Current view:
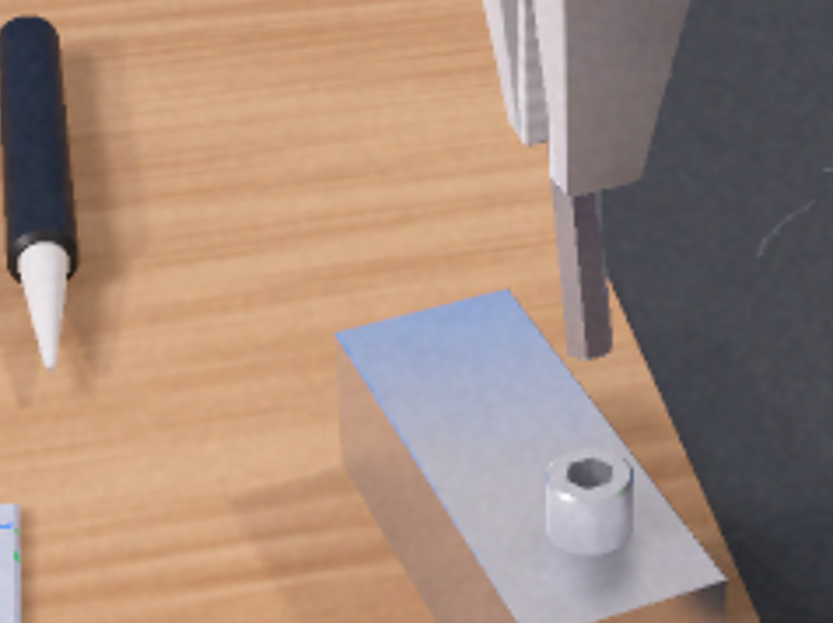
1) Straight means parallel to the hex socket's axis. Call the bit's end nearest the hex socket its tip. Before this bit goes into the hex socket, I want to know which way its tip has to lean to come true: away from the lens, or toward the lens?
Away from the lens

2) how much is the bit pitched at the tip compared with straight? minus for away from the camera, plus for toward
+10°

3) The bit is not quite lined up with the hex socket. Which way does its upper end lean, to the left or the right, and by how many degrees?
To the left, 5°

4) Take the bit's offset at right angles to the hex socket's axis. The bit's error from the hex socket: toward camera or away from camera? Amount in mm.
Toward camera, 1.2 mm.

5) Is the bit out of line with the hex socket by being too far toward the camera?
Yes
